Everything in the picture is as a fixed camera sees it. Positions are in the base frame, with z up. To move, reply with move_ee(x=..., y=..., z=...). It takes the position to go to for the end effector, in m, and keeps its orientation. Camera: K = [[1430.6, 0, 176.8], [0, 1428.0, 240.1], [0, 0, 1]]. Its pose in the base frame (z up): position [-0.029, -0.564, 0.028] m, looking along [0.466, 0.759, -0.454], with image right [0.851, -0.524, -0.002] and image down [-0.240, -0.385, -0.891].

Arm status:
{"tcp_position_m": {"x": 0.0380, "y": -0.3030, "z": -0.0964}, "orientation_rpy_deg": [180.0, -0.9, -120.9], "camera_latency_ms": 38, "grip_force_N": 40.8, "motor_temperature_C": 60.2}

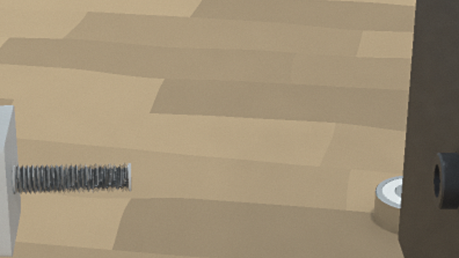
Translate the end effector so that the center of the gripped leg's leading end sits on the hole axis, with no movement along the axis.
move_ee(x=0.0386, y=-0.3020, z=-0.0983)
